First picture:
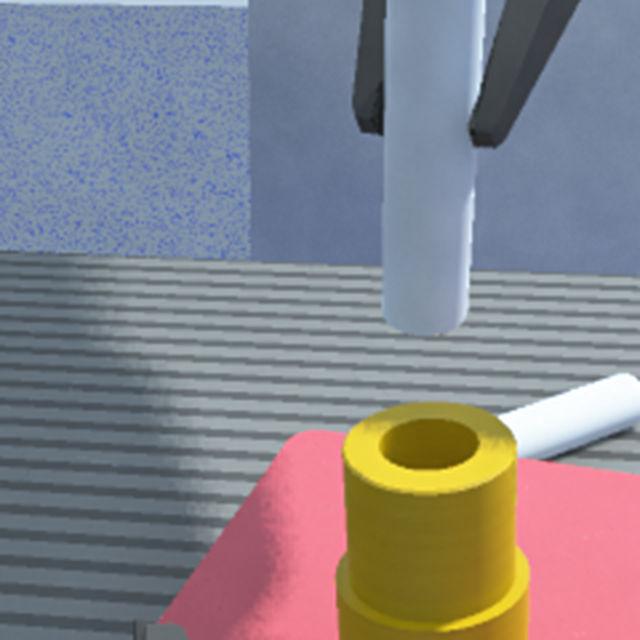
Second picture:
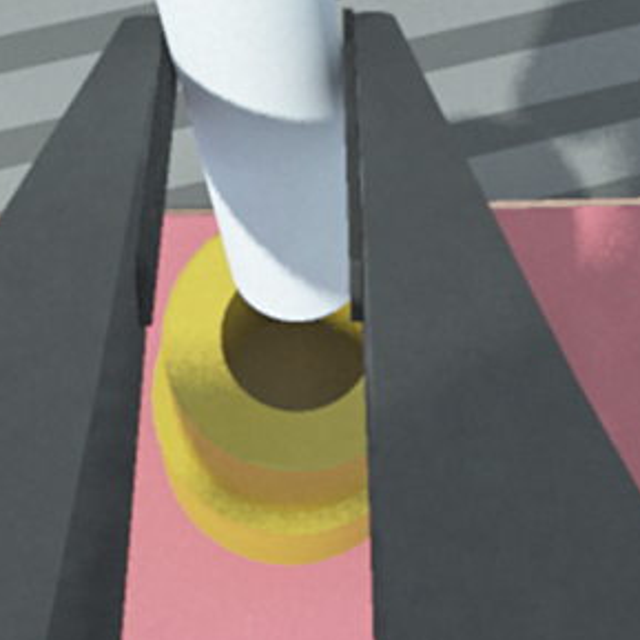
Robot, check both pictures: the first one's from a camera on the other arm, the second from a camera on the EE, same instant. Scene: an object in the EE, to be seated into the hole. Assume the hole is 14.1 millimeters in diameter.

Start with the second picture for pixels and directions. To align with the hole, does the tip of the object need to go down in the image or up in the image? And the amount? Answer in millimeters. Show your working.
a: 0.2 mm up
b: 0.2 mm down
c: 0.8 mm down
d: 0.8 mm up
Tip at [301, 262], hole at [297, 335]
Gap along the axis ≈ 20.4 mm
Pushed straight in, it lands at [297, 326]
Its miss has a component of 8.5 px up in the image
Scale that way ≈ 10.79 px/mm
Offset = 8.5 / 10.79 = 0.8 mm
=> c

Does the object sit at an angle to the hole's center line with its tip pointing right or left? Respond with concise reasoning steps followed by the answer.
Tip at [301, 262]
30 mm back along its center line: [261, 68]
If it were straight, that would be at [309, 134]
The difference has a component of 49.9 px left
At about 14.72 px/mm, that's 49.9 / 14.72 = 3.4 mm
Its rear end leans asin(3.4 / 30) = 7° that way, so its tip points right
=> Right

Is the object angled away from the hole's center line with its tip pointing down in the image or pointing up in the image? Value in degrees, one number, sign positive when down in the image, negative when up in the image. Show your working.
Tip at [301, 262]
30 mm back along its center line: [261, 68]
If it were straight, that would be at [309, 134]
The difference has a component of 67.3 px up in the image
At about 13.75 px/mm, that's 67.3 / 13.75 = 4.9 mm
Its rear end leans asin(4.9 / 30) = 9° that way, so its tip points down in the image
=> +9
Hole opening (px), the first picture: [429, 444]
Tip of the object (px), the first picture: [424, 315]
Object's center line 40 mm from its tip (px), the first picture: [434, 44]
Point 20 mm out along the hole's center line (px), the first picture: [426, 315]
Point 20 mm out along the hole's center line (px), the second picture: [301, 272]
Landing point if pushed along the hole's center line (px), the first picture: [427, 447]
